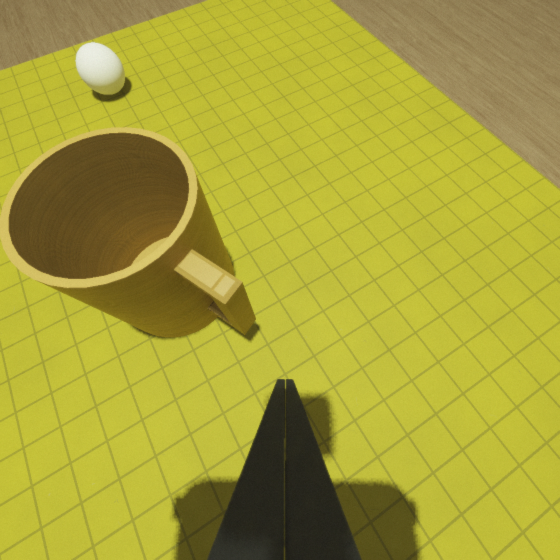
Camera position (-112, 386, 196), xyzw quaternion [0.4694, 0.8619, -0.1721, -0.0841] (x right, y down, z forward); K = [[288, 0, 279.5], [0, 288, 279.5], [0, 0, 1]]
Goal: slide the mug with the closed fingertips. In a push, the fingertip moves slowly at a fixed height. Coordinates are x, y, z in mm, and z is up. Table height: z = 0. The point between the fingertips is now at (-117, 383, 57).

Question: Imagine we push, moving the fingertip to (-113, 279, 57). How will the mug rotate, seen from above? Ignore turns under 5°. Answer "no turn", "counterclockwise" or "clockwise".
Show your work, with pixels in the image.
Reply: The push goes from (285, 383) to (116, 275).
In the image, it goes mostly left.
The center of mass is at (162, 261). Projected to the push's height, it's at (151, 249).
The push's line passes below the center of mass.
Pushing left, below the center of mass, turns it clockwise.
Answer: clockwise
